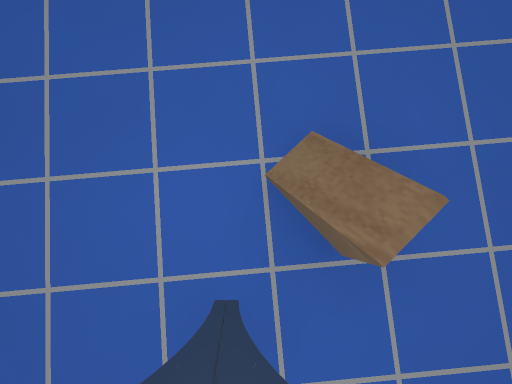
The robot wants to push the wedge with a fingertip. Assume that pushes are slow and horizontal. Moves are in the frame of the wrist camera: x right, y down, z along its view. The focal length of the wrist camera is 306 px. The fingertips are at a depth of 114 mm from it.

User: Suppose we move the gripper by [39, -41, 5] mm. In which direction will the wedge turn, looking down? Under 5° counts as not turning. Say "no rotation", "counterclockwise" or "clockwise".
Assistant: clockwise

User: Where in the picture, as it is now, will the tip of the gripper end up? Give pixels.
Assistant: [328, 197]
